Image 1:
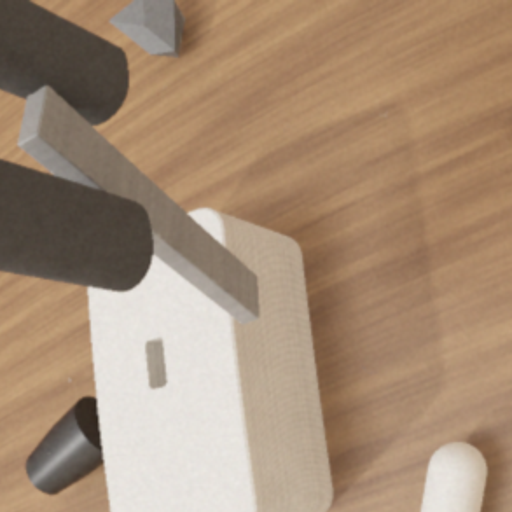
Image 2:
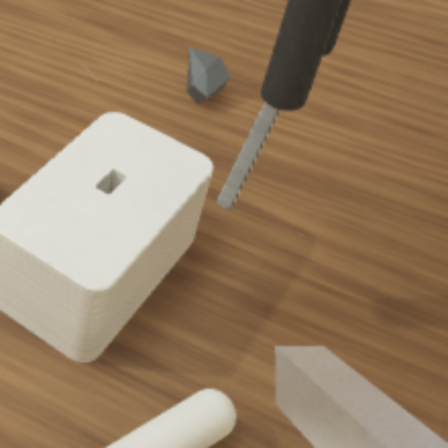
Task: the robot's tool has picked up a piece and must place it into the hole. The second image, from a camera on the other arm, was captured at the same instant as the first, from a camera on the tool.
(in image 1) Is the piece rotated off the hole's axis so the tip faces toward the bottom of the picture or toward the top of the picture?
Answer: Down

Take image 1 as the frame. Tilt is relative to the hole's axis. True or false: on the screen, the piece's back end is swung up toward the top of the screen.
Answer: True

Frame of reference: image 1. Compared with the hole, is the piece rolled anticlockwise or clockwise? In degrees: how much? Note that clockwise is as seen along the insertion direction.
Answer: Anticlockwise, 7°

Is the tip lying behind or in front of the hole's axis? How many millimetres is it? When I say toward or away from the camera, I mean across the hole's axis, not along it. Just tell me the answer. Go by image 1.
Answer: In front, 26.4 mm

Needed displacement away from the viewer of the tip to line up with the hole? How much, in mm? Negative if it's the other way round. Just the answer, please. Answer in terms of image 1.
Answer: 26.4

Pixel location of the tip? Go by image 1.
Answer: (250, 300)

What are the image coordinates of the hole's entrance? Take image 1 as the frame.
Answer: (155, 363)

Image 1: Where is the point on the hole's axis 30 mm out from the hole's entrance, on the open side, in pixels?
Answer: (38, 353)

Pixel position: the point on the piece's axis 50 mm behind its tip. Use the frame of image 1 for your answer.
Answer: (44, 124)

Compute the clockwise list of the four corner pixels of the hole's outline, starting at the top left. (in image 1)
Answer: (144, 341), (162, 336), (167, 386), (149, 390)

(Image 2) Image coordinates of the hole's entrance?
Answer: (111, 181)

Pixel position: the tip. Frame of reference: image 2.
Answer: (226, 201)

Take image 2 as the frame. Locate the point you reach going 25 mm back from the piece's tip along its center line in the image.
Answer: (268, 114)

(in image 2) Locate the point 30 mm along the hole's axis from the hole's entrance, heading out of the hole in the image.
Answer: (127, 93)

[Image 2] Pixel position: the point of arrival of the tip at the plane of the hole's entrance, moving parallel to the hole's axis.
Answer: (218, 227)

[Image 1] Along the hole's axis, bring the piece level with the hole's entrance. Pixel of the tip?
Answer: (280, 307)

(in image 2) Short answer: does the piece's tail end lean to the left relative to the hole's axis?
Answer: No

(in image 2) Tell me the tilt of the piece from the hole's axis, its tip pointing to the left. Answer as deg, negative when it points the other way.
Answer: 9

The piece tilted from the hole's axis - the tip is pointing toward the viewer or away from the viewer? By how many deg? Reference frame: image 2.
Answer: Toward, 16°

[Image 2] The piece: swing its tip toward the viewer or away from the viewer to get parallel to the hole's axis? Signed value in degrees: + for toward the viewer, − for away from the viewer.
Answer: -16
